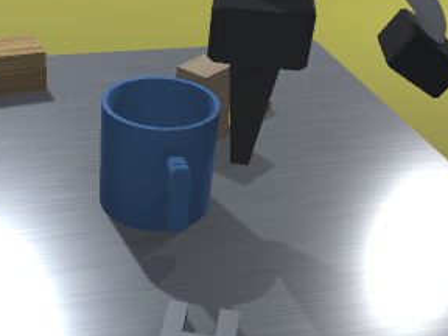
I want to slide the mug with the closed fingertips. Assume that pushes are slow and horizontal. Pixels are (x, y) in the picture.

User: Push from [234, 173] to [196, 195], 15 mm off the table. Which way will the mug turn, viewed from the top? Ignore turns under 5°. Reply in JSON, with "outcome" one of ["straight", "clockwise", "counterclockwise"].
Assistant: {"outcome": "clockwise"}

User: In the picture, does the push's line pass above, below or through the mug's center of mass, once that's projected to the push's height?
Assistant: Below it
